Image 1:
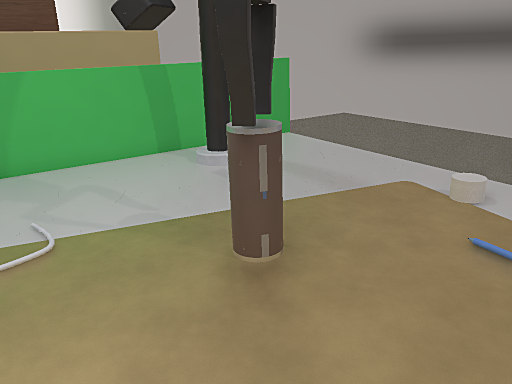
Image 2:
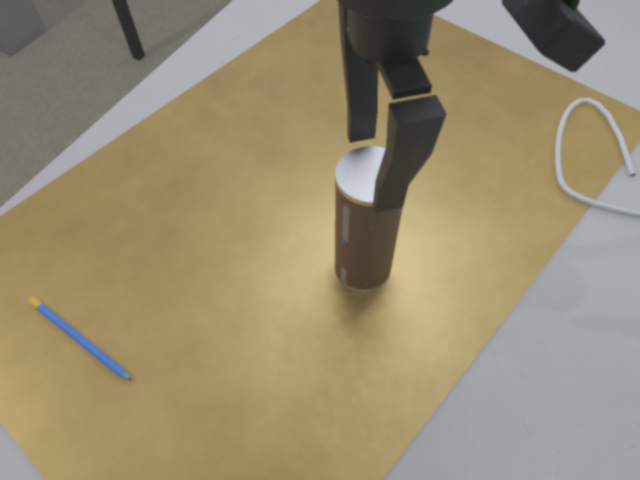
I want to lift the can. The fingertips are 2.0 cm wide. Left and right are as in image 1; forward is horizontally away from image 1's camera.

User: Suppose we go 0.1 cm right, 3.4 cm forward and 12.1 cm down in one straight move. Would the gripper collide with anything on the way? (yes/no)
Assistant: yes
